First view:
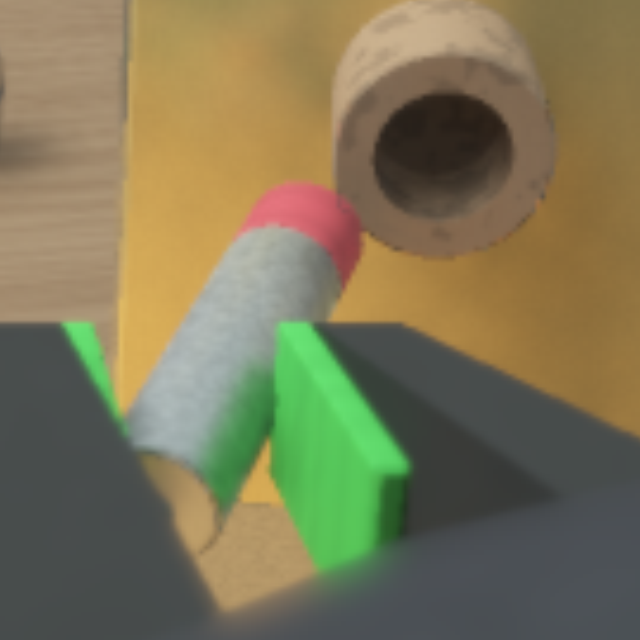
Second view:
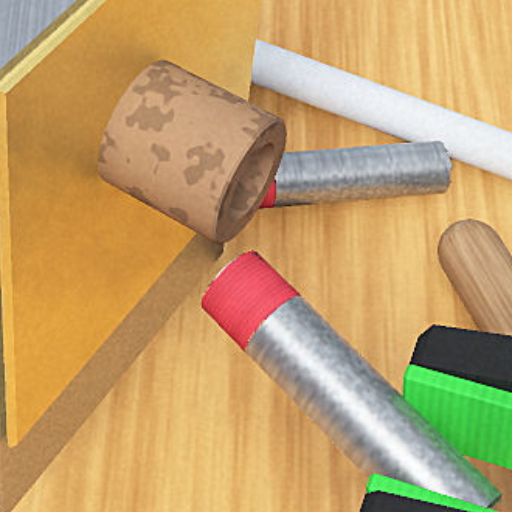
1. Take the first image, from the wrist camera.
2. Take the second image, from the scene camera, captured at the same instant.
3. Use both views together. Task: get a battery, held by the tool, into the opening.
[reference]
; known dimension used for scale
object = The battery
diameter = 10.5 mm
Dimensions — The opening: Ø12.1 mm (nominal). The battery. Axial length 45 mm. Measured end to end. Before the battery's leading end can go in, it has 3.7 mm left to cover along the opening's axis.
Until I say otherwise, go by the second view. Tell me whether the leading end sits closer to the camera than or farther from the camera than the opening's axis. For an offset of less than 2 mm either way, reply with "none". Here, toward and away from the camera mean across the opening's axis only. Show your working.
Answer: The second view: leading end at [227, 277], opening at [252, 182]
The first view: leading end at [306, 233], opening at [442, 157]
Let g be the gap along the axis, d the offset away from the second view's camera, and s the offset downward in the second view
s ≈ 12.9 mm
In the second view it looks 3.0 mm out along the axis: 0.96 g + 0.28 d - 0.01 s = 3.0
In the first view it looks 4.7 mm out along the axis: 0.32 g + 0.87 d + 0.37 s = 4.7
Solving: g = 3.7 mm, d = -1.4 mm
So: none
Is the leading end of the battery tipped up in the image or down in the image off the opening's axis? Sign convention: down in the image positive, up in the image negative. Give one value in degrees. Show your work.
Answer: Leading end at [227, 277]
30 mm back along its center line: [391, 442]
If it were straight, that would be at [427, 390]
The difference has a component of 63.3 px down in the image
At about 8.01 px/mm, that's 63.3 / 8.01 = 7.9 mm
Its back end leans asin(7.9 / 30) = 15° that way, so its leading end points up in the image
So: -15
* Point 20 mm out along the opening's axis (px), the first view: [453, 236]
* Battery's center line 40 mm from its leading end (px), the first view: [168, 478]
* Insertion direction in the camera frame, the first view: [0.20, -0.44, 0.88]
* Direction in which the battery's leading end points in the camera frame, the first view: [0.41, -0.53, 0.74]
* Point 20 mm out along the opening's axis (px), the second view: [380, 250]
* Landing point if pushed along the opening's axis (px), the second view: [204, 264]
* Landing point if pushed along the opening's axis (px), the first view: [307, 219]
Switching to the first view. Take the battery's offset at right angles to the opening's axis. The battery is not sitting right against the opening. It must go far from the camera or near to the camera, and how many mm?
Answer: Near to the camera, by 5.0 mm.
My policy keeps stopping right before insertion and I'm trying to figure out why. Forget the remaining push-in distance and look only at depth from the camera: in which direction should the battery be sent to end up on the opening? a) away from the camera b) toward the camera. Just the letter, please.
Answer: b
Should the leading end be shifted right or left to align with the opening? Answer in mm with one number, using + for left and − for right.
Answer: -12.0
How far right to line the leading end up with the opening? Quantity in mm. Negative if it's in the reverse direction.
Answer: +12.0
